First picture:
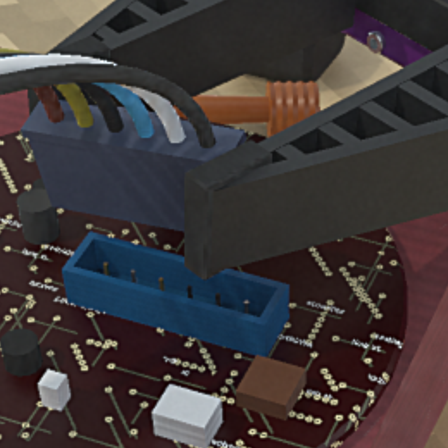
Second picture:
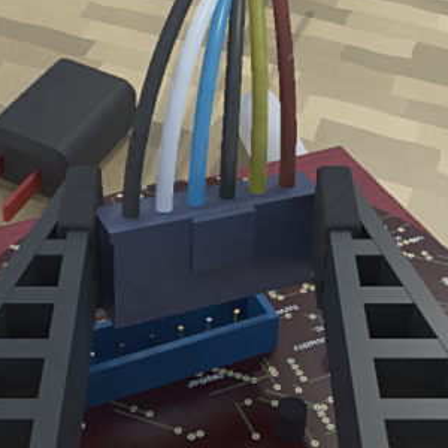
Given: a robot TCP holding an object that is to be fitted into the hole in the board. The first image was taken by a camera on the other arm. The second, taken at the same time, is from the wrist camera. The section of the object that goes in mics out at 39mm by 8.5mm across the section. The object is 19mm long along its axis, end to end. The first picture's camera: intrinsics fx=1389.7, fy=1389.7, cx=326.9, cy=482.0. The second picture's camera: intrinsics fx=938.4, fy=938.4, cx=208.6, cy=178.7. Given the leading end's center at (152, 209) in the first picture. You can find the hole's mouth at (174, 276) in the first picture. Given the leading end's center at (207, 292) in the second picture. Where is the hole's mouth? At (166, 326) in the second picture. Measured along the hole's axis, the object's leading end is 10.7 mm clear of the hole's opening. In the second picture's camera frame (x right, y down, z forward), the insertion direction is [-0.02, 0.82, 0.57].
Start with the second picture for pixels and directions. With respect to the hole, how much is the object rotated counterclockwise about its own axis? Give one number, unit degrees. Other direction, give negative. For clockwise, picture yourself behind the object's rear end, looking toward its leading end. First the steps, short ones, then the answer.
Across its leading end, its midline runs from (106, 316) to (299, 271)
Matched to the hole, that would run from (105, 315) to (300, 272)
So it's rolled about 1° counterclockwise
So: 1

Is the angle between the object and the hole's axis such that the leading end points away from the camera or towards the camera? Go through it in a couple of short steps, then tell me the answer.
Leading end at (207, 292)
10 mm back along its center line: (209, 246)
If it were straight, that would be at (208, 250)
The difference has a component of 4.4 px away from the camera
At about 3.52 px/mm, that's 4.4 / 3.52 = 1.2 mm
Its rear end leans asin(1.2 / 10) = 7° that way, so its leading end points towards the camera
So: towards

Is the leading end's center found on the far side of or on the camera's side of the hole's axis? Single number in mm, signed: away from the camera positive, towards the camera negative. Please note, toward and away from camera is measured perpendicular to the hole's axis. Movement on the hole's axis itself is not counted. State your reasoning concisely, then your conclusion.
The second picture: leading end at (207, 292), hole at (166, 326)
The first picture: leading end at (152, 209), hole at (174, 276)
Let g be the gap along the axis, d the offset away from the second picture's camera, and s the offset to the right in the second picture
s ≈ 7.6 mm
In the second picture it looks 5.9 mm out along the axis: 0.73 g + 0.69 d - 0.02 s = 5.9
In the first picture it looks 13.0 mm out along the axis: 0.74 g - 0.42 d + 0.52 s = 13.0
Solving: g = 10.8 mm, d = -2.6 mm
So: -2.6

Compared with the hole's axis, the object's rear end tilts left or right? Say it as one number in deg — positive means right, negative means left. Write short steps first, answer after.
Leading end at (207, 292)
10 mm back along its center line: (209, 246)
If it were straight, that would be at (208, 250)
The difference has a component of 1.4 px right
At about 5.62 px/mm, that's 1.4 / 5.62 = 0.2 mm
Its rear end leans asin(0.2 / 10) = 1° that way, so its leading end points left
So: 1

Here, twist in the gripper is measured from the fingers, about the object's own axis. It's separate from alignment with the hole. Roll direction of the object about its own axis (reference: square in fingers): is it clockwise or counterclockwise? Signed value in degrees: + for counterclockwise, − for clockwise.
25

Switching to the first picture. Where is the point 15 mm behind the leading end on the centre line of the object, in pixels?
(136, 149)

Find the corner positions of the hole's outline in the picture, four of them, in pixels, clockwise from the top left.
(93, 238), (277, 287), (259, 317), (73, 266)

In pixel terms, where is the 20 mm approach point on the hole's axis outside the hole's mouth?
(166, 194)

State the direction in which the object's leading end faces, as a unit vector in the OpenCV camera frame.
[0.10, 0.57, 0.81]

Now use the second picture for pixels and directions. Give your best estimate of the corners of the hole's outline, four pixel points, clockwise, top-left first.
(60, 339), (248, 286), (268, 313), (74, 371)

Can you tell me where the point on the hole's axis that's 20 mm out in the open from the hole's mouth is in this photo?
(165, 244)

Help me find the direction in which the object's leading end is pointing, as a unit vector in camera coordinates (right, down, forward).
[-0.04, 0.89, 0.46]

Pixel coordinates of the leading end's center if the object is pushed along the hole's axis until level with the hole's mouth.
(206, 335)

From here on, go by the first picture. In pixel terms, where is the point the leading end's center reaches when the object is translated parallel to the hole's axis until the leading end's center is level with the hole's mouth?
(157, 252)
